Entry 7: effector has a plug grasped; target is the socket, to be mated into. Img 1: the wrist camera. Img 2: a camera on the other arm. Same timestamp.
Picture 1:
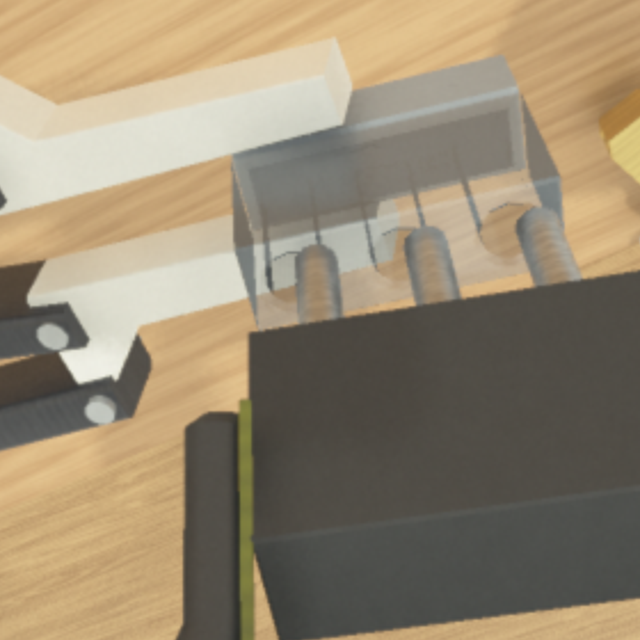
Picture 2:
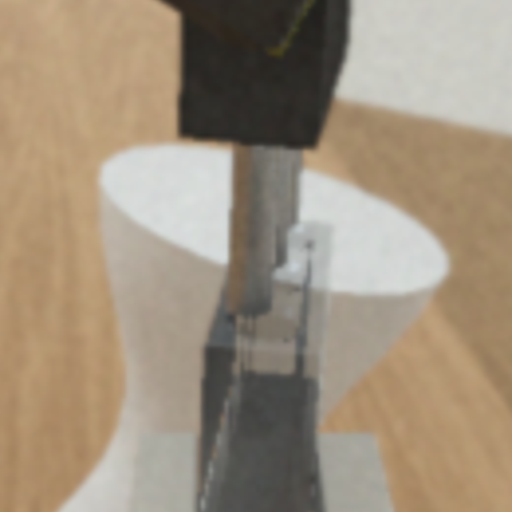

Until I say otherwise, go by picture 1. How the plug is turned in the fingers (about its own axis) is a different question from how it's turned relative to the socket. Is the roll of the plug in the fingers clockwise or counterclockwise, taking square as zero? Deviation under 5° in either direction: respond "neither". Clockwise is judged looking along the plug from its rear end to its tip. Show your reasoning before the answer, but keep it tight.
Across its tip, its midline runs from (296, 265) to (557, 222)
Square in the fingers, that would run from (294, 246) to (555, 242)
So it's rolled about 10° counterclockwise
Final answer: Counterclockwise

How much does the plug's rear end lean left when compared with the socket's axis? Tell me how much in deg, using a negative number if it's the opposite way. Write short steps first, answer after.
Tip at (425, 244)
30 mm back along its center line: (467, 427)
If it were straight, that would be at (474, 426)
The difference has a component of 6.7 px left
At about 11.47 px/mm, that's 6.7 / 11.47 = 0.6 mm
Its rear end leans asin(0.6 / 30) = 1° that way, so its tip points right
Final answer: 1

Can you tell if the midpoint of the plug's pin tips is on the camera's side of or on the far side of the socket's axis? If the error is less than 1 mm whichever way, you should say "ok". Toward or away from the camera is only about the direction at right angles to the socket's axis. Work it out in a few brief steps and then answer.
Picture 1: tip at (425, 244), socket at (402, 258)
Picture 2: tip at (265, 260), socket at (276, 274)
Let g be the gap along the axis, d the offset away from picture 1's camera, and s the offset to the right in picture 1
s ≈ 2.7 mm
In picture 1 it looks -0.9 mm out along the axis: 0.56 g + 0.83 d - 0.02 s = -0.9
In picture 2 it looks 1.5 mm out along the axis: 0.92 g + 0.4 s = 1.5
Solving: g = 0.5 mm, d = -1.3 mm
Final answer: Camera's side

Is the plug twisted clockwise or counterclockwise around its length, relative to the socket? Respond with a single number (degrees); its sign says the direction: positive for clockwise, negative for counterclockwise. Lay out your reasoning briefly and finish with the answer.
Across its tip, its midline runs from (296, 265) to (557, 222)
Matched to the socket, that would run from (297, 271) to (557, 216)
So it's rolled about 3° clockwise
Final answer: 3

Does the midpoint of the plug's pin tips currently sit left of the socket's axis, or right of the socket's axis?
Right

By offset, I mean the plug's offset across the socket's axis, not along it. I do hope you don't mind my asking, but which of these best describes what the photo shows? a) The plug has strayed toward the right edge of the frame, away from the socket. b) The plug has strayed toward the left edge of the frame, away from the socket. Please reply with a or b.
a
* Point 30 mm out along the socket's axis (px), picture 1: (445, 440)
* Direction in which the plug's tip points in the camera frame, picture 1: [-0.01, -0.65, 0.76]
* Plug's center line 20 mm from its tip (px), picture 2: (273, 86)
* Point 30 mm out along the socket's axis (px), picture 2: (291, 1)
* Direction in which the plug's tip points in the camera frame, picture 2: [-0.03, 0.93, 0.36]
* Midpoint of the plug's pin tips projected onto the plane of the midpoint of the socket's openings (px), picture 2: (265, 264)
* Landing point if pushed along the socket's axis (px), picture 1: (424, 242)

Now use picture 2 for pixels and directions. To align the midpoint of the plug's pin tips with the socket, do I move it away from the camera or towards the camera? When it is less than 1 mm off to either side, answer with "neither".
Towards

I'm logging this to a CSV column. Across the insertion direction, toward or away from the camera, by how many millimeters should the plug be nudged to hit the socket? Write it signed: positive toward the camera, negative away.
2.7
